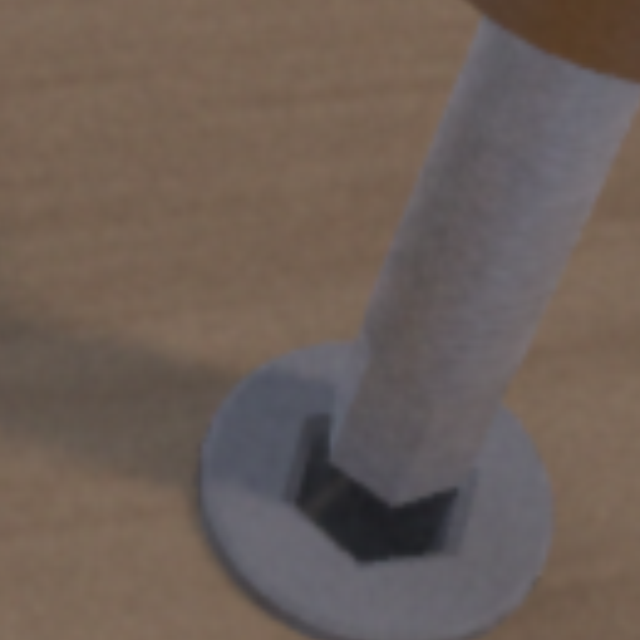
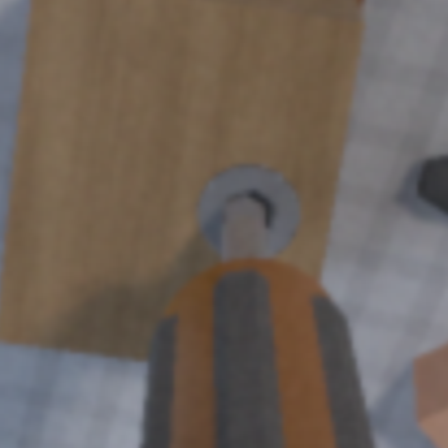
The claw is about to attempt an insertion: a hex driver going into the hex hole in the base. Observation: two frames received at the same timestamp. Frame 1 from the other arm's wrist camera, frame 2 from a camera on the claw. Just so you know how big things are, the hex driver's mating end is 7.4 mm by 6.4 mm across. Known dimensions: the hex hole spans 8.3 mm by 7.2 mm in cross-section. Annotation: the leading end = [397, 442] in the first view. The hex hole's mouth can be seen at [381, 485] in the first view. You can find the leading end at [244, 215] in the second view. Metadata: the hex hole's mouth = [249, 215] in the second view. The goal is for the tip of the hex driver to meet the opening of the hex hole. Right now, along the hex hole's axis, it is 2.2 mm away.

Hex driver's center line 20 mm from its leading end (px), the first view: [496, 212]
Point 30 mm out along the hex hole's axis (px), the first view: [547, 105]
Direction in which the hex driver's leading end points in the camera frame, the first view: [-0.33, 0.52, 0.79]
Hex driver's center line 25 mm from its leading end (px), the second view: [247, 275]
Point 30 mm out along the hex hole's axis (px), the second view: [246, 279]
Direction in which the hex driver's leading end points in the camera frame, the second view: [-0.04, -0.30, 0.95]
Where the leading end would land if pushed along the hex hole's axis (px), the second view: [244, 211]
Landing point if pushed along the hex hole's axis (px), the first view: [386, 468]
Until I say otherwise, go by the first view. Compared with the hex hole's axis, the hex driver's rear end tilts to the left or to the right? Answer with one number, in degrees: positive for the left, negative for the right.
0
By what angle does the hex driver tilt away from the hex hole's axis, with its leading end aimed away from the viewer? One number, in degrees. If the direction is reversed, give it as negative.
3
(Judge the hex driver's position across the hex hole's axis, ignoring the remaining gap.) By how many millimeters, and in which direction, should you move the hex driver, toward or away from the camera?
1.0 mm toward the camera
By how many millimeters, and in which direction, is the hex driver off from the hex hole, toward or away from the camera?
1.0 mm away from the camera
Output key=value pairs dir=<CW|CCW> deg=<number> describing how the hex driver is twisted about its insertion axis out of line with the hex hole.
dir=CCW deg=9
